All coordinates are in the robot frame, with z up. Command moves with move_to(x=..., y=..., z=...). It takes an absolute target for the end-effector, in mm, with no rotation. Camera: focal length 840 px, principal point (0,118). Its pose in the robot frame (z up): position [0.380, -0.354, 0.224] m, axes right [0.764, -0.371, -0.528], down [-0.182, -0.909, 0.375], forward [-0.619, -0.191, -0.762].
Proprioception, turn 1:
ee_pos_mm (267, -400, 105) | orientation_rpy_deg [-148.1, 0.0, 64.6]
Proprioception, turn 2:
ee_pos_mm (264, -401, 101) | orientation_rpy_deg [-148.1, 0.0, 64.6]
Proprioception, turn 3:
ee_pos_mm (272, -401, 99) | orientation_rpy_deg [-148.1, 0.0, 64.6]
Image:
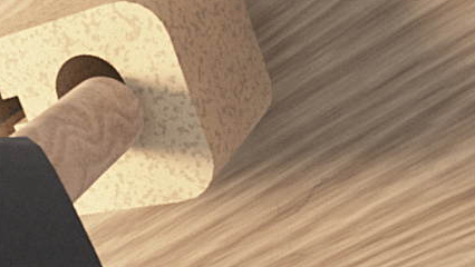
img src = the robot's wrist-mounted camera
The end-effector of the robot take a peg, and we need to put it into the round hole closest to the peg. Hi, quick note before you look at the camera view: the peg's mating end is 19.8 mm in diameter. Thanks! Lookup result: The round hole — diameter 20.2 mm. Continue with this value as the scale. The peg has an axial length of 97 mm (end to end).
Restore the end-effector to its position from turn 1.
move_to(x=267, y=-400, z=105)
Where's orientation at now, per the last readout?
[-148.1, 0.0, 64.6]
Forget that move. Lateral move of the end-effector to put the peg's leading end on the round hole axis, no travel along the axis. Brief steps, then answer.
Now at (272, -401, 99)
Move by (-3, 6, 0)
x: 272 - 3 = 269
y: -401 + 6 = -395
z: 99 + 0 = 99
Answer: move_to(x=269, y=-395, z=99)
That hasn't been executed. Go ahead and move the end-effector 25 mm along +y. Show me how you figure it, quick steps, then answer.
Now at (272, -401, 99)
Move by (0, 25, 0)
x: 272 + 0 = 272
y: -401 + 25 = -376
z: 99 + 0 = 99
Answer: move_to(x=272, y=-376, z=99)
